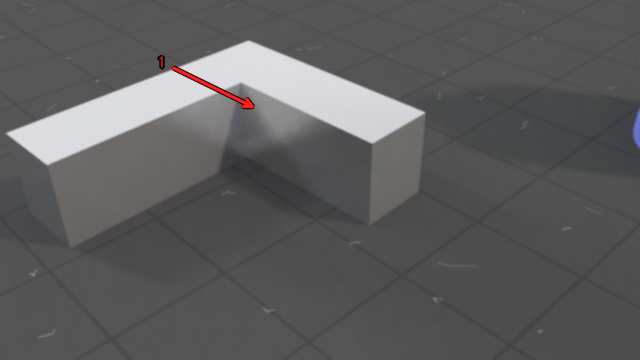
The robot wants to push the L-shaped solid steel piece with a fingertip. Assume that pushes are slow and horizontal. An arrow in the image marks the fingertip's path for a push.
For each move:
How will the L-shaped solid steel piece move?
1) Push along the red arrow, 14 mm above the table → It slides, and turns clockwise by about 20° (seen from above).
